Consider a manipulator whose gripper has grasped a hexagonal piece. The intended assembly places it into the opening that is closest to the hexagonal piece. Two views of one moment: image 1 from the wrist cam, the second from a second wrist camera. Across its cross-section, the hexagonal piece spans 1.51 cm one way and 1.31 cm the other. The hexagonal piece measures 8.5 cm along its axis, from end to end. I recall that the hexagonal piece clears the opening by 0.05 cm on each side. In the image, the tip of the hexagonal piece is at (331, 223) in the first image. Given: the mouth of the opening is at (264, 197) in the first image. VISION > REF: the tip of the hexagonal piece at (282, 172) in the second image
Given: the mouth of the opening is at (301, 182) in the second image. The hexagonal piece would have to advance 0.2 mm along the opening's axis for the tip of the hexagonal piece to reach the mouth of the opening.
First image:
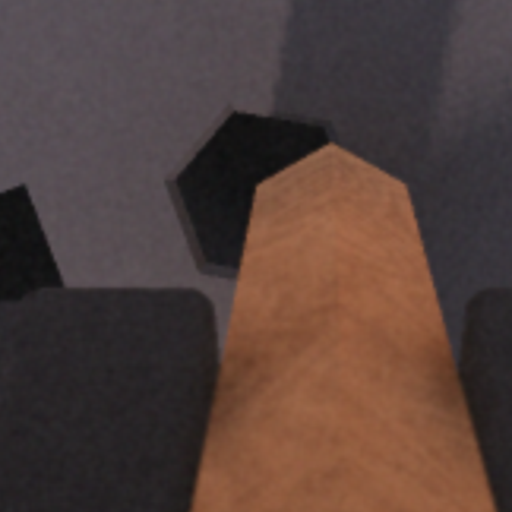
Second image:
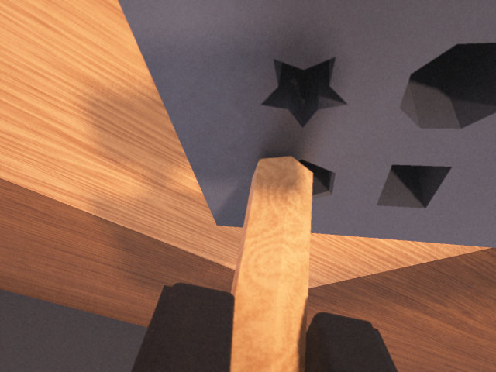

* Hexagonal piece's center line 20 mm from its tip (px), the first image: (333, 302)
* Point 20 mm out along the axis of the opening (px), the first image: (252, 270)
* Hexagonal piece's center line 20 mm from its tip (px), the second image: (273, 247)
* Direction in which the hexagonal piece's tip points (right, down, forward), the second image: [0.16, -0.80, 0.58]
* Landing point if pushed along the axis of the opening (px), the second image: (282, 171)
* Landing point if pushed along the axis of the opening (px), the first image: (331, 223)

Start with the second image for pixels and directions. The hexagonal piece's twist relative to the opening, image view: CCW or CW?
CW

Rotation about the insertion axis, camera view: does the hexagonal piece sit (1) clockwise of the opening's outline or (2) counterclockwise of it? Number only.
1

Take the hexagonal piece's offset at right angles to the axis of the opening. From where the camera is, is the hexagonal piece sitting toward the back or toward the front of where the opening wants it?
front

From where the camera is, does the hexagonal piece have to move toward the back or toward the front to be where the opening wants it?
back

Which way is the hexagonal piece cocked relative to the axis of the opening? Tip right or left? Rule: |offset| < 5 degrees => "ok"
ok

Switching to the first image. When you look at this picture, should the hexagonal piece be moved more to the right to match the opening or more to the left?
left

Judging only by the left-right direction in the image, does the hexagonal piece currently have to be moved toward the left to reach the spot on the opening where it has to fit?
Yes
